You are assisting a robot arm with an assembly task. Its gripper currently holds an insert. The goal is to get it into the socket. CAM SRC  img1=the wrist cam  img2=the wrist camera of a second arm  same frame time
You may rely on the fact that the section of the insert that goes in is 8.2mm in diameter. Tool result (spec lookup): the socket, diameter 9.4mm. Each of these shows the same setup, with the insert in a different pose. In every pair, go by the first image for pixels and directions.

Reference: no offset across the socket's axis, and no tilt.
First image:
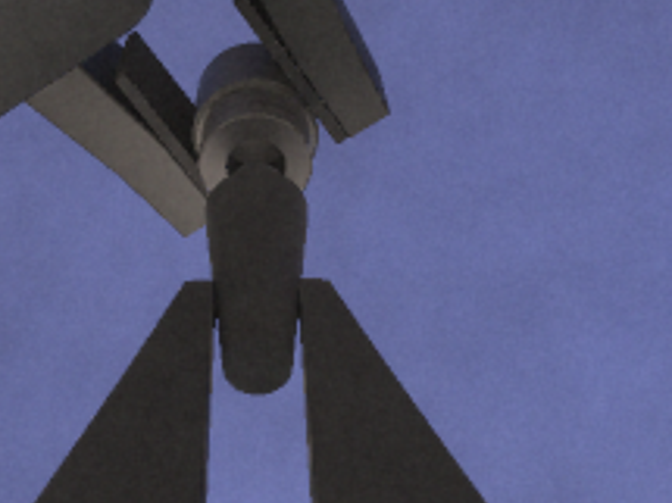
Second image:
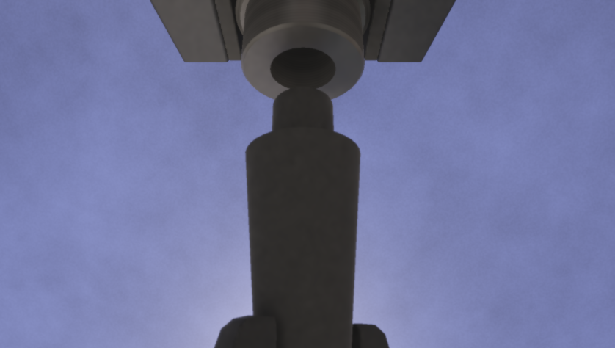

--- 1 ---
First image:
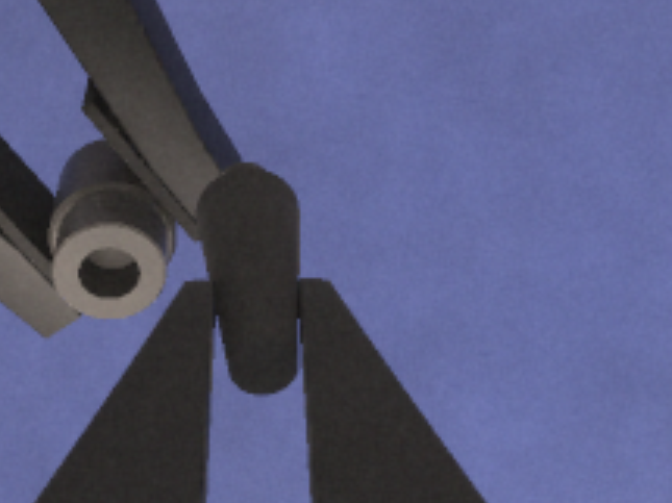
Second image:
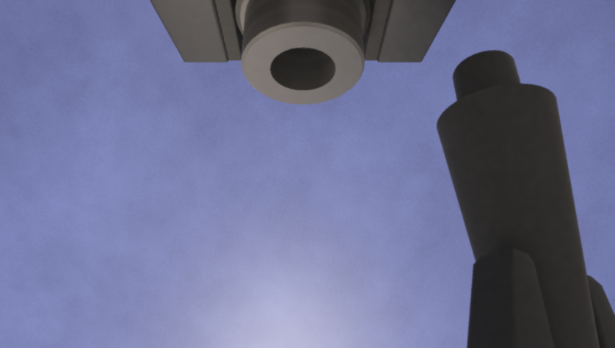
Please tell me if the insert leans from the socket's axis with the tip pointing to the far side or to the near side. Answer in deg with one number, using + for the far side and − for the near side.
0

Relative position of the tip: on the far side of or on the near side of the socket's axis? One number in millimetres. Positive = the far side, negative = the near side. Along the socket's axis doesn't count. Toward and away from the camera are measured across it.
-16

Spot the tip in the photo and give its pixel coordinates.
(244, 184)
